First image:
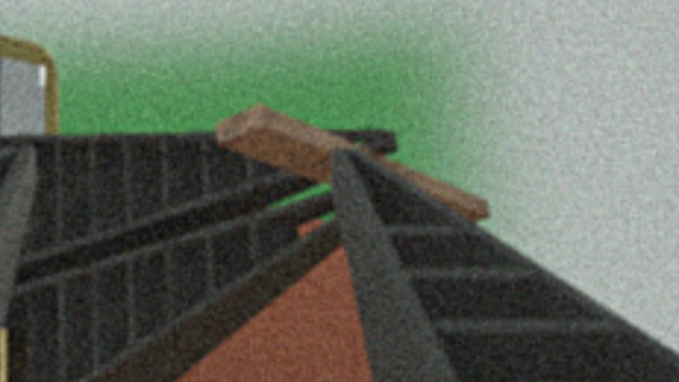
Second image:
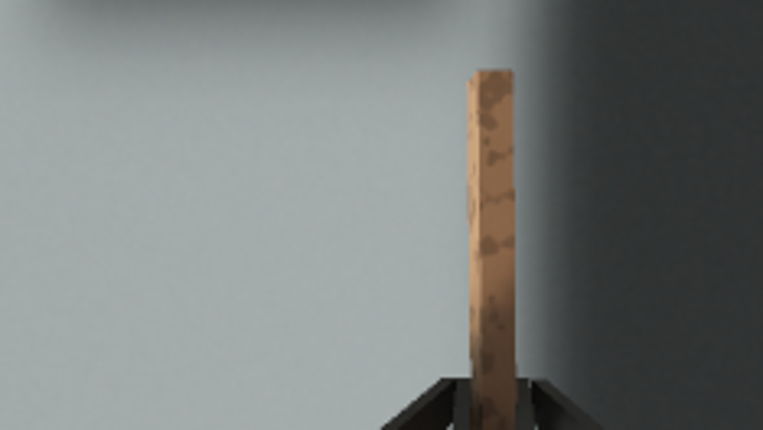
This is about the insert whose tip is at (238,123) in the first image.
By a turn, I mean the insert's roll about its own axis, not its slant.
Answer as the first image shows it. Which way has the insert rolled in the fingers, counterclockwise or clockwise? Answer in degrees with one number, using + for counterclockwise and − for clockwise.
9
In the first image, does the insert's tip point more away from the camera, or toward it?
toward
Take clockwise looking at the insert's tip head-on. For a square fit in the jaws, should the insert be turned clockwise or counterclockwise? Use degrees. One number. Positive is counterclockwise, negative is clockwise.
-9
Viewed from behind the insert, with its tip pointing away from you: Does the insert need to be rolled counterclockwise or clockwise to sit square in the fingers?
counterclockwise
